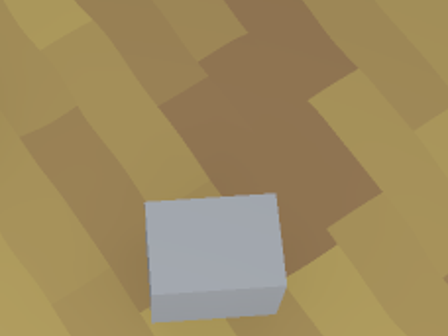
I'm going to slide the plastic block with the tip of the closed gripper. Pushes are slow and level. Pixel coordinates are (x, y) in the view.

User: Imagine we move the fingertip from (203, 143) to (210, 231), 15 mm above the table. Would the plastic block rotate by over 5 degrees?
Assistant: No

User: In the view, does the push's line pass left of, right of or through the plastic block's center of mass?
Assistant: Through it

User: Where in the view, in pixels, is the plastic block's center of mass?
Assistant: (212, 259)

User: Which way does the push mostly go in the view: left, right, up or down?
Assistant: down
